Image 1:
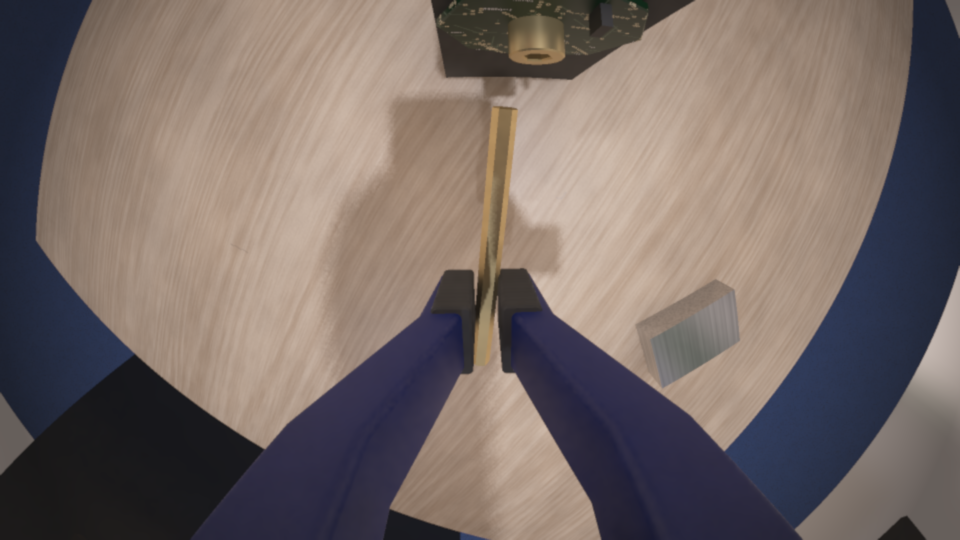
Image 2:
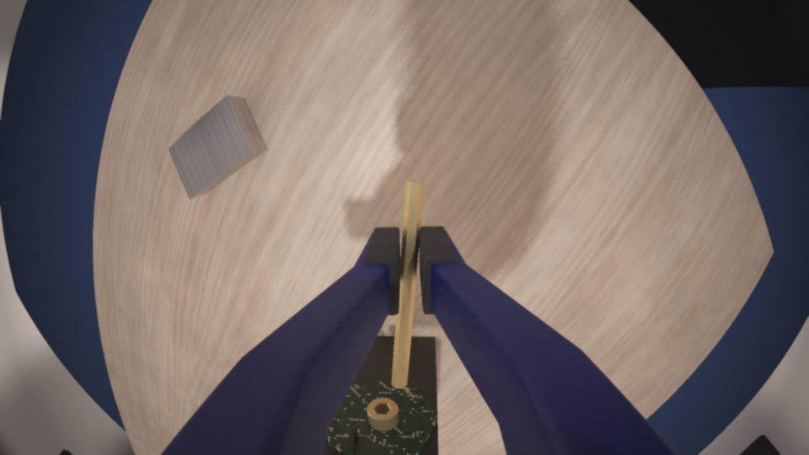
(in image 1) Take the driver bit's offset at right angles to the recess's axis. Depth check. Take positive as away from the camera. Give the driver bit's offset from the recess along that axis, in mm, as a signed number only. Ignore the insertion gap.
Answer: +2.1
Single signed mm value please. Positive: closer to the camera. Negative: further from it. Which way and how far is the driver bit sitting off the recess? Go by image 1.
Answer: -2.1
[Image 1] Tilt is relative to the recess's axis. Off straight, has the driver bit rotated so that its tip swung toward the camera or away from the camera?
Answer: Toward the camera
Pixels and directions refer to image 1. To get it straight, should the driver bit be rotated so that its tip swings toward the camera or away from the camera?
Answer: Away from the camera
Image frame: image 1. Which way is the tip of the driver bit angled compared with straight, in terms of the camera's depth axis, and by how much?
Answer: Toward the camera, 11.9°
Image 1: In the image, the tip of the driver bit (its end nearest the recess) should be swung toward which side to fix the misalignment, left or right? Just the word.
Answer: left
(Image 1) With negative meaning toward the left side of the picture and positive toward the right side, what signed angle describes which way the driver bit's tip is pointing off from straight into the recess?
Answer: +7.0°
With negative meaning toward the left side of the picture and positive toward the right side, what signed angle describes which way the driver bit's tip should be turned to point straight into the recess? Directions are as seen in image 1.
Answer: -7.0°
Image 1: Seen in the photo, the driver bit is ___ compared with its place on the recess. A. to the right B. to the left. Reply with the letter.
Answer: B
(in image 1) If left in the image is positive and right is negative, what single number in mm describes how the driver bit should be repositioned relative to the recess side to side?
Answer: -7.7 mm
